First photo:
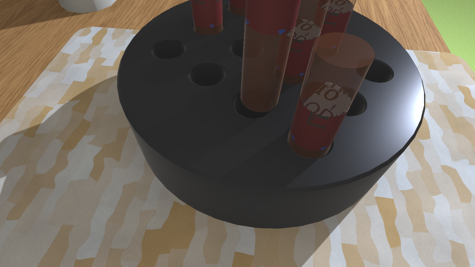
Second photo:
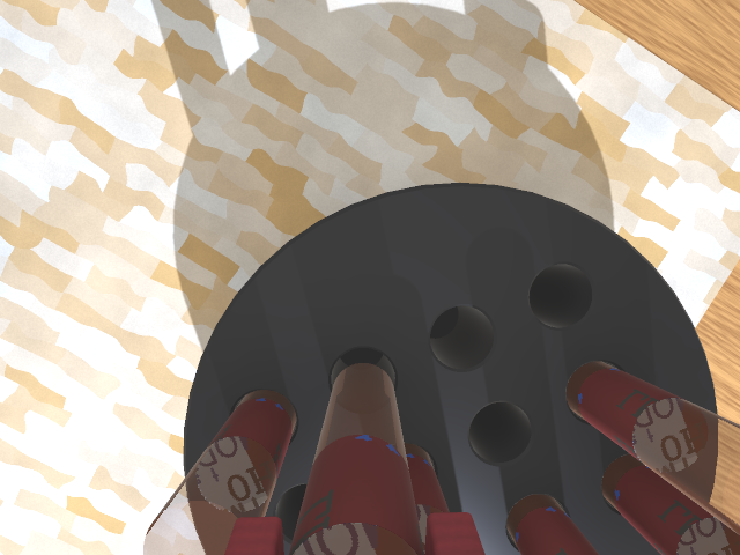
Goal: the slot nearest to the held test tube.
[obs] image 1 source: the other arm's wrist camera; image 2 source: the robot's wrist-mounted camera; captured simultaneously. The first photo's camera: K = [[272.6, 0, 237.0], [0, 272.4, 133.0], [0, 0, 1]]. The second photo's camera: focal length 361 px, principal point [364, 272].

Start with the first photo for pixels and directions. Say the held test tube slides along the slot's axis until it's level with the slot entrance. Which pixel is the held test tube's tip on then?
[259, 100]
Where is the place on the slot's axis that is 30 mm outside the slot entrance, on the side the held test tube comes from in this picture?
[256, 63]
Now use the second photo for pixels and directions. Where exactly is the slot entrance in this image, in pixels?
[363, 380]
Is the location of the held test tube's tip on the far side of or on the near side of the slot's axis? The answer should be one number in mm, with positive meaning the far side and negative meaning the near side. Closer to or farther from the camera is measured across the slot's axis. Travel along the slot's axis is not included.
4.1
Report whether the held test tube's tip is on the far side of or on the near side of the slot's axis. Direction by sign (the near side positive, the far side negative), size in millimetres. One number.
-4.1
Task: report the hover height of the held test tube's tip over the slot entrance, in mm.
1.7 mm
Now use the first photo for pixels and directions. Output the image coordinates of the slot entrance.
[253, 102]
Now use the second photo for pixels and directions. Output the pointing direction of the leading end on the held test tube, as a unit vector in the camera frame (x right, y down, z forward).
[0.01, -0.06, 1.00]
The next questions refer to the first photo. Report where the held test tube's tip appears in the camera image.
[259, 98]
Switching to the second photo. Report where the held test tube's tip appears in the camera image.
[363, 392]
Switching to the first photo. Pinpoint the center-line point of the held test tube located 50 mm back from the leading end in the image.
[269, 25]
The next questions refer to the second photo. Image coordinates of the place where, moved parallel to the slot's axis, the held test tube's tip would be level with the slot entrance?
[363, 390]
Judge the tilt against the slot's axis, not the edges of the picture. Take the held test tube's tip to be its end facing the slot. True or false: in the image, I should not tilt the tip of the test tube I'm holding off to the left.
False
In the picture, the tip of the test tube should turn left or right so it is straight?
left
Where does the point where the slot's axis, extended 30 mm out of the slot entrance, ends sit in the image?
[365, 417]
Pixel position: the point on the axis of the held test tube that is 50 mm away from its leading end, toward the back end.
[360, 474]
